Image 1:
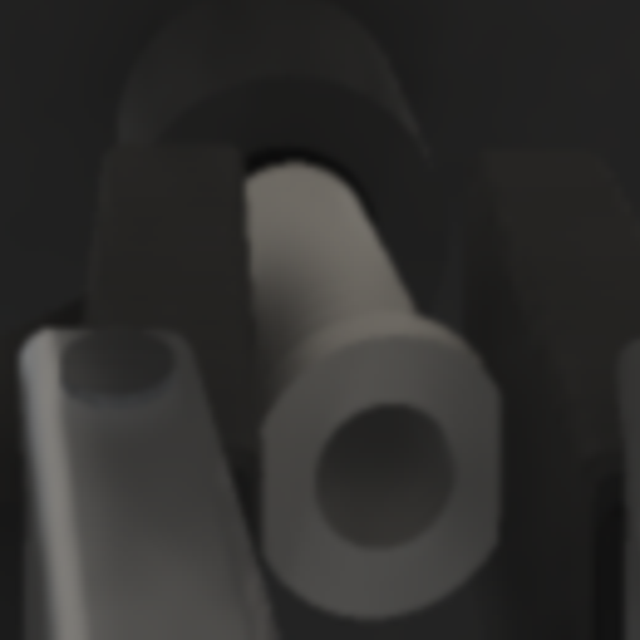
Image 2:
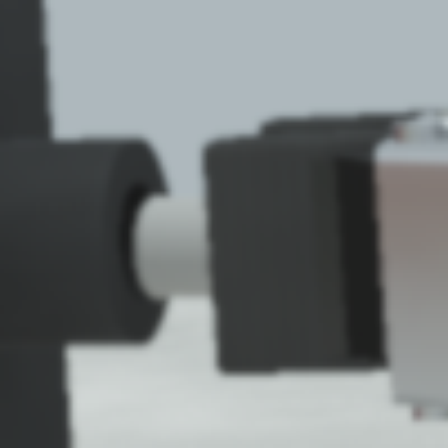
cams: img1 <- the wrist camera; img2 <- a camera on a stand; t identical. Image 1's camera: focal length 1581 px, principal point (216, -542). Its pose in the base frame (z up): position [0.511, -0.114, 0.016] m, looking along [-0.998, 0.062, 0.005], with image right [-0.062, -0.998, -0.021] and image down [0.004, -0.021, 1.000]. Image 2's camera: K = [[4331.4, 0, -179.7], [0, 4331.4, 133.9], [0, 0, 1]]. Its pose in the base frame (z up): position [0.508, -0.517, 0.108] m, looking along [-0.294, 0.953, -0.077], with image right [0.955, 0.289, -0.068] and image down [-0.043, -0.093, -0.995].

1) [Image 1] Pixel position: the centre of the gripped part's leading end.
(288, 245)
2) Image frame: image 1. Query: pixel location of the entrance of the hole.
(284, 241)
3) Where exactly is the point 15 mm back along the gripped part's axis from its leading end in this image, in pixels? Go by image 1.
(349, 390)
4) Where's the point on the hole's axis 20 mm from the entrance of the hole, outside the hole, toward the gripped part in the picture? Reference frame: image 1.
(327, 449)
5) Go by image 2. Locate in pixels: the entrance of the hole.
(139, 241)
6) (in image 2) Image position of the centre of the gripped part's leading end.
(157, 246)
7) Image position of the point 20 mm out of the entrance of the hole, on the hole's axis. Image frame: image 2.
(340, 236)
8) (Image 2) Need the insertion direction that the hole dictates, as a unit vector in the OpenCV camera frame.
[-0.91, 0.03, 0.41]
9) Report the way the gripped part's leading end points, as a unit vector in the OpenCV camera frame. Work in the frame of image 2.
[-0.87, 0.01, 0.50]
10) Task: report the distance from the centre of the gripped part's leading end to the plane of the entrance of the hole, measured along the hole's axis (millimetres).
2 mm
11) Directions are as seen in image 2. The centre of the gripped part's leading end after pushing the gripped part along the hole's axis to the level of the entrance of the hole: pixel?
(140, 247)
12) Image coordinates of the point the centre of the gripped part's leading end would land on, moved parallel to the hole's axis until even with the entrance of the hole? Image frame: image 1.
(285, 231)
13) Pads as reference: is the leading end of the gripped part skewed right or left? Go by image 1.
Left
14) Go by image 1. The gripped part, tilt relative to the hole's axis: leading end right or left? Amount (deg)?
Left, 6°
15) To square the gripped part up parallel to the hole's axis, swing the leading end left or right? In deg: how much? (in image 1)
Right, 6°
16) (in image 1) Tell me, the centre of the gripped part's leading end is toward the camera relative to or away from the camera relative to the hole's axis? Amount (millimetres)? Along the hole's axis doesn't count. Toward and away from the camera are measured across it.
Toward, 1 mm
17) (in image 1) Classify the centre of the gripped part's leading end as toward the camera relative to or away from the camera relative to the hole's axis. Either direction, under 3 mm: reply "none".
none
